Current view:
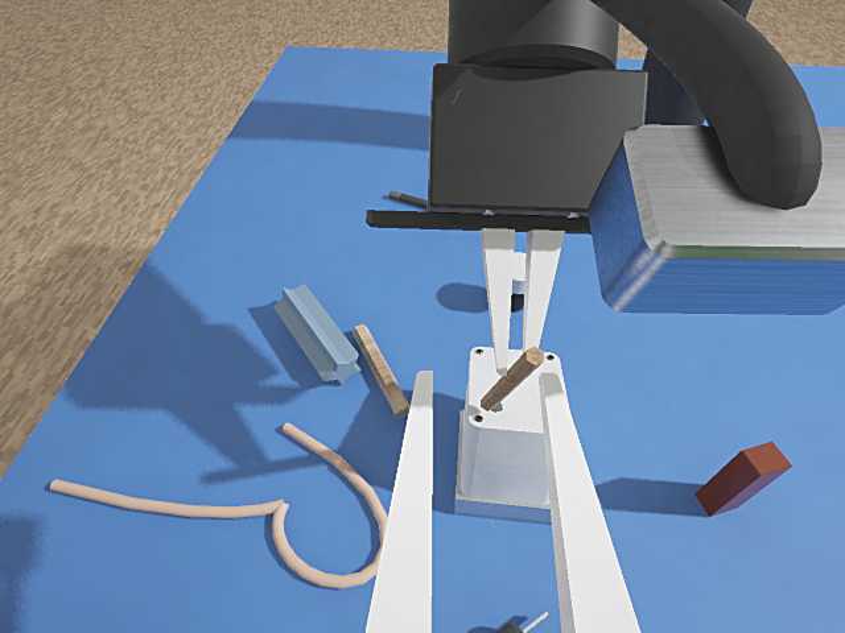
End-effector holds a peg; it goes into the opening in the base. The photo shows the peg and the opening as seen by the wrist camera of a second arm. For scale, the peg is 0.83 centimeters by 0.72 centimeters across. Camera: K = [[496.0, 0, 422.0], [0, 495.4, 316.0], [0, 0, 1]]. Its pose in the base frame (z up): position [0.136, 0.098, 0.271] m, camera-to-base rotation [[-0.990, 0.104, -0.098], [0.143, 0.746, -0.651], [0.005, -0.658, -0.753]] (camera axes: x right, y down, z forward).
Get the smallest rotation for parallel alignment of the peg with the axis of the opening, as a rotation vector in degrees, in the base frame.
[30, 2, 2]
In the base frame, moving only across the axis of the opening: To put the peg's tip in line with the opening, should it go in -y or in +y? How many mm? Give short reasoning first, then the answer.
Move right ≈ 4.3 mm, along [-0.93, 0.36, 0.03]
Move away from the camera ≈ 5.9 mm, along [-0.35, -0.91, -0.23]
y: 4.3 × 0.36 + 5.9 × -0.91 = -3.8 mm
Final answer: -y, 3.8 mm
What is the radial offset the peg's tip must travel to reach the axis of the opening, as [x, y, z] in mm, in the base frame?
[-6.1, -3.8, -1.3]
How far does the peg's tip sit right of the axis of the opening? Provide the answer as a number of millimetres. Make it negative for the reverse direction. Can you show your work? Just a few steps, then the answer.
Leading end at (487, 403), opening at (495, 406)
Gap along the axis ≈ 6.7 mm
Pushed straight in, it lands at (486, 412)
Its miss has a component of 8.0 px left
Scale that way ≈ 1.85 px/mm
Offset = 8.0 / 1.85 = 4.3 mm
Final answer: -4.3
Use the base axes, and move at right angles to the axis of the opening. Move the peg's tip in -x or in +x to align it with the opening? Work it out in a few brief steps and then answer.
Move right ≈ 4.3 mm, along [-0.93, 0.36, 0.03]
Move away from the camera ≈ 5.9 mm, along [-0.35, -0.91, -0.23]
x: 4.3 × -0.93 + 5.9 × -0.35 = -6.1 mm
Final answer: -x
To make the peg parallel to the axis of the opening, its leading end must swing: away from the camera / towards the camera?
towards
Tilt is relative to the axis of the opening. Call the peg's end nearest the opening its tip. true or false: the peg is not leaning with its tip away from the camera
false
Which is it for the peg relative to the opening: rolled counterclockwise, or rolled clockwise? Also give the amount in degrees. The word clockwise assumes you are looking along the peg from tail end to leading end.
Hard to tell from this view: somewhere between 15 degrees clockwise and 14 degrees counterclockwise. A closer look or another angle would help.
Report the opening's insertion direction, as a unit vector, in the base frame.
[0.06, 0.23, -0.97]
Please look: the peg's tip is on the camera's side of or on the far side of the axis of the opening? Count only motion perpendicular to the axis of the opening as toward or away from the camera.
camera's side
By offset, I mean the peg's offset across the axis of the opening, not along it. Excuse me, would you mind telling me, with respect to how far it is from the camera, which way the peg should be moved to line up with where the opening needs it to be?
Farther from the camera
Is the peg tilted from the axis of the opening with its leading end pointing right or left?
left
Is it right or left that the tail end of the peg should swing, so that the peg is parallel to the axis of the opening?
left
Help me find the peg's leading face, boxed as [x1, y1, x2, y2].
[480, 396, 493, 411]
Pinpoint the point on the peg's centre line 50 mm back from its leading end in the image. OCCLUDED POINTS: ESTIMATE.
(515, 375)
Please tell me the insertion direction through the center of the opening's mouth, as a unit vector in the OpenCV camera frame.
[-0.03, 0.82, 0.58]
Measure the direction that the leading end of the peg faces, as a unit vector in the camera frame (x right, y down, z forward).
[-0.13, 0.41, 0.90]
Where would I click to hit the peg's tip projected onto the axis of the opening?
(496, 397)
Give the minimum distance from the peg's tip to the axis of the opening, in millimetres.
7.3 mm
